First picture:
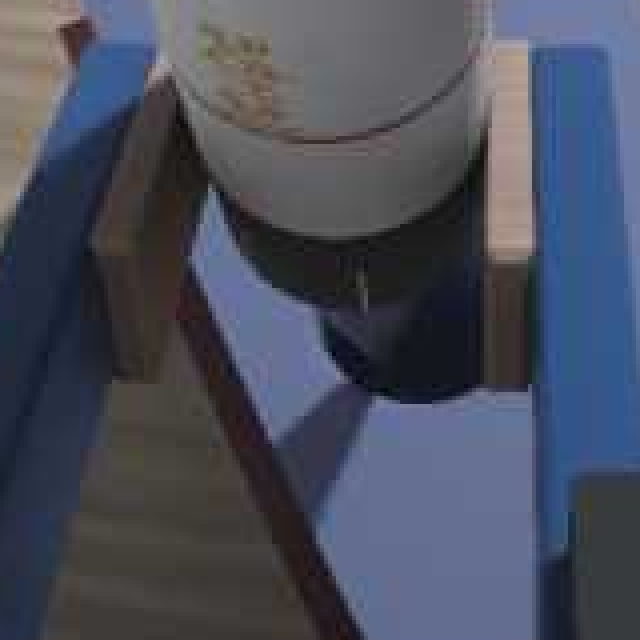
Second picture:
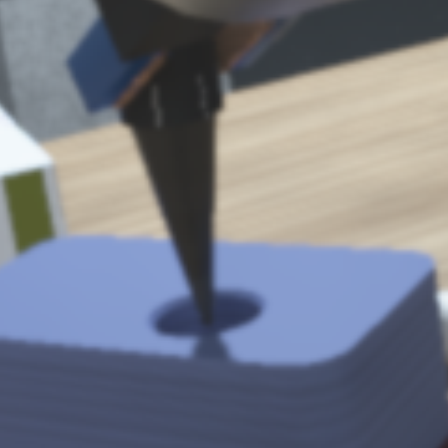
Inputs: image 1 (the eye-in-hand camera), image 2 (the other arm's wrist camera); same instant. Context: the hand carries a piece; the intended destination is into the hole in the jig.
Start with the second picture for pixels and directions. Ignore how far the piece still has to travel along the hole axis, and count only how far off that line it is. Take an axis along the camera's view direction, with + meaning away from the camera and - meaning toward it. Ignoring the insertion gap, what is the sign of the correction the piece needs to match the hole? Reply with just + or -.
+

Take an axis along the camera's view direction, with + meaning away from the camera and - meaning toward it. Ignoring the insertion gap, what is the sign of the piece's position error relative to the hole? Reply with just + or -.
-

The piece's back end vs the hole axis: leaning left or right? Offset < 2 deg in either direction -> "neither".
neither
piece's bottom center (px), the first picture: (382, 355)
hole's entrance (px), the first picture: (419, 298)
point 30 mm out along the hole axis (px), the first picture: (410, 156)
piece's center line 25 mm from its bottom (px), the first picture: (364, 251)
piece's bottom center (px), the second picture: (208, 325)
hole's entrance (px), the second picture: (206, 312)
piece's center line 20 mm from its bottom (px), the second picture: (188, 212)
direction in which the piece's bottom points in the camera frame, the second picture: [0.11, 0.95, 0.31]
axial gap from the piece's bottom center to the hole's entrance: 0.2 mm
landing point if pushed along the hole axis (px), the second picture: (208, 325)
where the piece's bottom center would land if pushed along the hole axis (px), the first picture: (382, 356)

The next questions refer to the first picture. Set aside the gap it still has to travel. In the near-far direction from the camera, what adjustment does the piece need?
Move it farther from the camera.
